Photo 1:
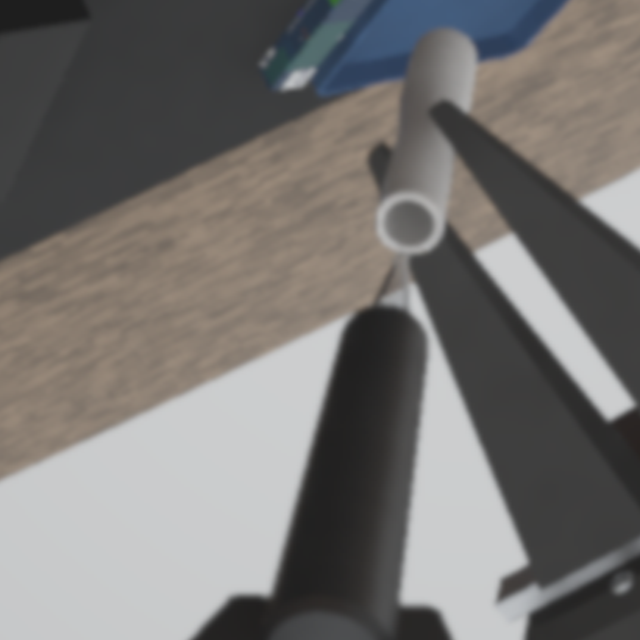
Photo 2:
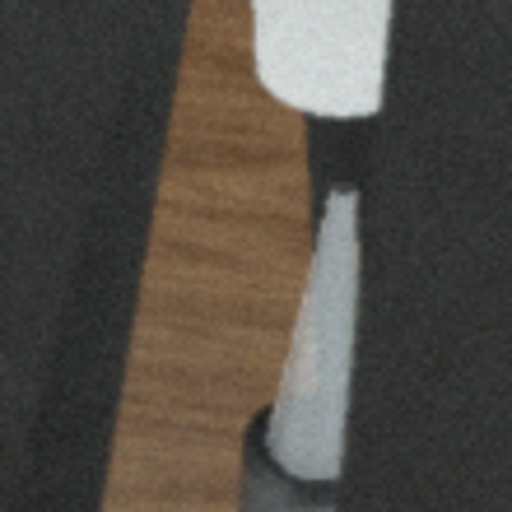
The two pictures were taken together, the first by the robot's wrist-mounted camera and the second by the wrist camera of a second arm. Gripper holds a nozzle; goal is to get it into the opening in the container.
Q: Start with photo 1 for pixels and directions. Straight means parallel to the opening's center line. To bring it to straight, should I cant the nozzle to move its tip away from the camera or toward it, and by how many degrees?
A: Tip toward the camera, 7°
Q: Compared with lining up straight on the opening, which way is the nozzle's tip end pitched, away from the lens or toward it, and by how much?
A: Away from the lens, 7°
